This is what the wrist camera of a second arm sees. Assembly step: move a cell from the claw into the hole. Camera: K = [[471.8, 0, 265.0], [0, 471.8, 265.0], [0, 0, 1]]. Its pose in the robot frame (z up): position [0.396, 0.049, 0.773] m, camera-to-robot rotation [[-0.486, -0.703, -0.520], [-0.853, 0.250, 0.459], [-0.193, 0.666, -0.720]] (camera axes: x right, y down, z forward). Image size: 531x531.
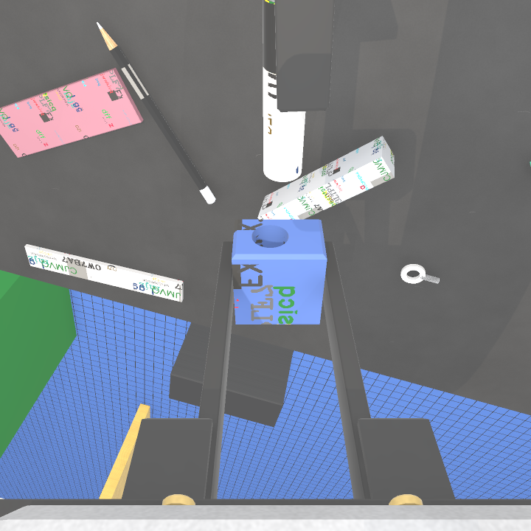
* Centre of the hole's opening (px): [270, 236]
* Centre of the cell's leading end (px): [282, 171]
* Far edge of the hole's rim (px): [270, 225]
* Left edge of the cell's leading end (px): [264, 171]
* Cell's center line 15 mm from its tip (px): [284, 122]
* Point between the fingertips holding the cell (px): [300, 95]
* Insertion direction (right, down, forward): [0.00, 0.75, 0.66]
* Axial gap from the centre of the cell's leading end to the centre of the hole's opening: 2.12 cm
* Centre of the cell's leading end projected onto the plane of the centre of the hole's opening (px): [280, 233]
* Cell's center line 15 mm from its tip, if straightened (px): [283, 119]
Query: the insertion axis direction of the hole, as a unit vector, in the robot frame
[-0.87, 0.49, 0.02]
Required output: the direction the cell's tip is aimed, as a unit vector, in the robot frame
[-0.86, 0.50, -0.07]
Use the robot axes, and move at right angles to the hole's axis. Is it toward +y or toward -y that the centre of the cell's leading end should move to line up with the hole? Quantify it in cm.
+y, 0.25 cm
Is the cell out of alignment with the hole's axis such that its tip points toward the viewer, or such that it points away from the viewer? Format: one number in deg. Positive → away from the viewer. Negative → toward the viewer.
5
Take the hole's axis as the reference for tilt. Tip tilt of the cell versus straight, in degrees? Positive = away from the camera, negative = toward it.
+5°
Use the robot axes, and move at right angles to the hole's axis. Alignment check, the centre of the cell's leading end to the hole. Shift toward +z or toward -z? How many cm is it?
+z, 0.21 cm
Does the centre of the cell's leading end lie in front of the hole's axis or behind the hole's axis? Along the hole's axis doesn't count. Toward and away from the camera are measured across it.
Behind
